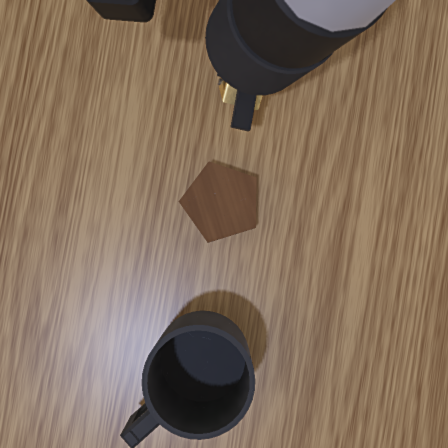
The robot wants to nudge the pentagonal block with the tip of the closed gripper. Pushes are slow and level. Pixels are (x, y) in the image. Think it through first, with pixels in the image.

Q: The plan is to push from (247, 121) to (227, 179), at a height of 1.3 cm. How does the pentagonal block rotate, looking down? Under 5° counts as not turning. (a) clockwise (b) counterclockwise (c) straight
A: Center of mass: (221, 202)
Looking along the push, its line passes 0.1 cm right of the center of mass.
That leaves almost no lever to turn it.
Answer: c
